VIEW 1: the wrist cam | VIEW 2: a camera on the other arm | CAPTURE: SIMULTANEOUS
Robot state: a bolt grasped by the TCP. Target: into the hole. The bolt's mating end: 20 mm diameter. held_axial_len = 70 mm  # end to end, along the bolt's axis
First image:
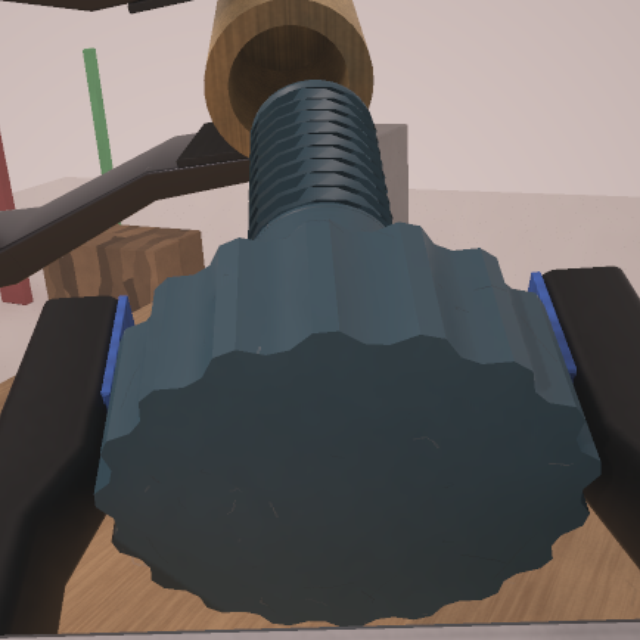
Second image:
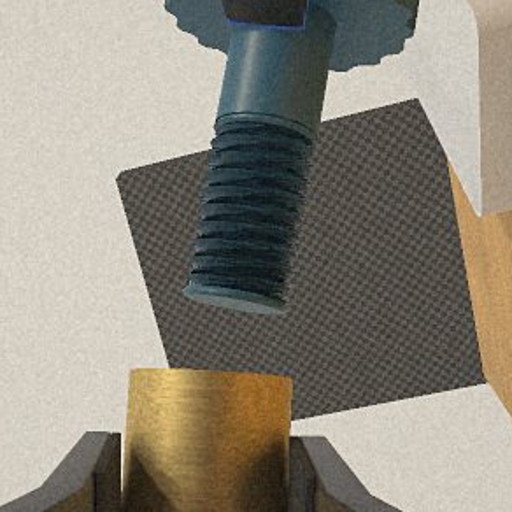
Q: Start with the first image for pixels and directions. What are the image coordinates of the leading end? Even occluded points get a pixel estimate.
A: (311,135)
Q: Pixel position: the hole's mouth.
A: (288,87)
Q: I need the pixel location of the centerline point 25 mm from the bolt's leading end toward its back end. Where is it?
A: (319,231)
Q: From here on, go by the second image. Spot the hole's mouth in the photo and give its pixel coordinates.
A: (210,374)
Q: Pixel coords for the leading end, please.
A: (234,304)
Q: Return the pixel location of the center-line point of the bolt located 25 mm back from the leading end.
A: (258,172)
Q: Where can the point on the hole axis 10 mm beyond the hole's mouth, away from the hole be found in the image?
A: (213,317)
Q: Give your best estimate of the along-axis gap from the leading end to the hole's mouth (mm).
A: 12.9
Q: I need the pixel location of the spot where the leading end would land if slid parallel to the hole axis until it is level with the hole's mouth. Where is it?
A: (231,376)
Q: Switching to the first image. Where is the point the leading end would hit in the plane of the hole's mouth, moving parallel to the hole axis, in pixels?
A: (308,105)
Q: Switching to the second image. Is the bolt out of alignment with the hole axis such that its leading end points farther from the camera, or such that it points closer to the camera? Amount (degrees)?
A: 1.6° farther
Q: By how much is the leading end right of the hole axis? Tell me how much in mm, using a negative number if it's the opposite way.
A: 3.8
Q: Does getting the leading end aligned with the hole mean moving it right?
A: no
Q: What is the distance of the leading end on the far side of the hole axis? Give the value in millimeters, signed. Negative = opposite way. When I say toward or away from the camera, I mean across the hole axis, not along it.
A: 2.7
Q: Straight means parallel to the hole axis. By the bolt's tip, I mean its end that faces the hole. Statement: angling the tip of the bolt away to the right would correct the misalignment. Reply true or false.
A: true
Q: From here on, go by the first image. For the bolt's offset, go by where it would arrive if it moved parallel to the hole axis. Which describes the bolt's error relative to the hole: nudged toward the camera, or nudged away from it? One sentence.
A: It's nudged away from the camera.
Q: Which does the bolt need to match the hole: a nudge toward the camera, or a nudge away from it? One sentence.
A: It needs a nudge toward the camera.
